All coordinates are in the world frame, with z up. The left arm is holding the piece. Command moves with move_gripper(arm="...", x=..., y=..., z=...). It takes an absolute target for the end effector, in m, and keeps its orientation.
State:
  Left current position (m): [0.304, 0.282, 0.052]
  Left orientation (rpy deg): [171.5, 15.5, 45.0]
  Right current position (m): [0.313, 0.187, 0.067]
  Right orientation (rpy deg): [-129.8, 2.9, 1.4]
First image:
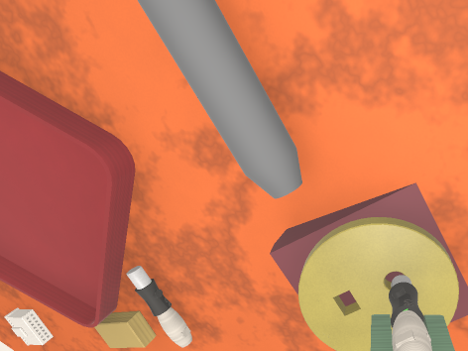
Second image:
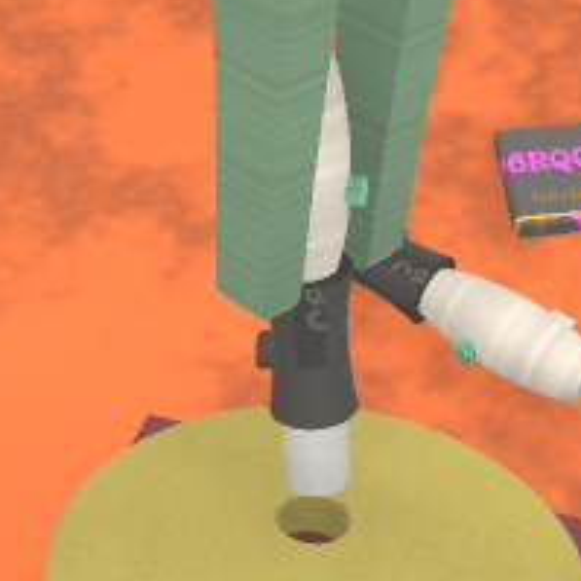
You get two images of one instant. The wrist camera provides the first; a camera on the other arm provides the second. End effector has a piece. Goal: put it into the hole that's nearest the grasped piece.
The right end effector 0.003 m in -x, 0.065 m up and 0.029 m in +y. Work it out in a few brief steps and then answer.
Now at [0.313, 0.187, 0.067]
Move by [-0.003, 0.029, 0.065]
x: 0.313 - 0.003 = 0.310
y: 0.187 + 0.029 = 0.216
z: 0.067 + 0.065 = 0.132
=> move_gripper(arm="right", x=0.310, y=0.216, z=0.132)
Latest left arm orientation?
[171.5, 15.5, 45.0]
